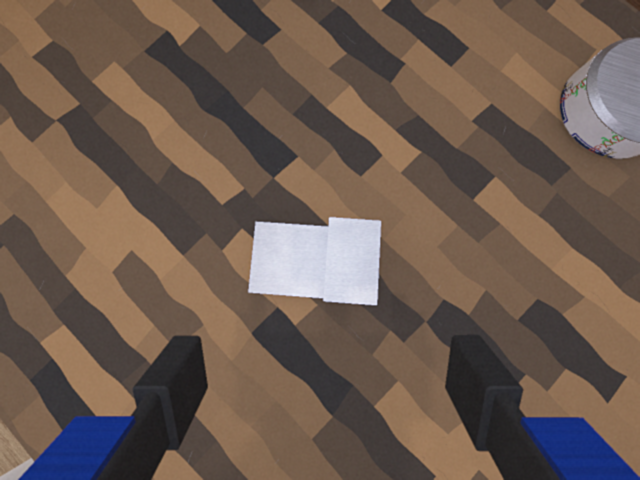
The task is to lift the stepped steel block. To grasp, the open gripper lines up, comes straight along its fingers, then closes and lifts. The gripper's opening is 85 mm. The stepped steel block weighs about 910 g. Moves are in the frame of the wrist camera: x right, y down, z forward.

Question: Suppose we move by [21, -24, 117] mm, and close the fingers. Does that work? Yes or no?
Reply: Yes

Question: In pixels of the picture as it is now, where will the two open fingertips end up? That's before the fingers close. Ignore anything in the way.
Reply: [294, 266] and [410, 265]

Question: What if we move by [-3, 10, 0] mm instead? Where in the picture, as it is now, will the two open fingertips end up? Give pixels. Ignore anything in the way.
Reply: [196, 390] and [438, 390]

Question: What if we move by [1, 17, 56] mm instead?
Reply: [246, 352] and [405, 352]
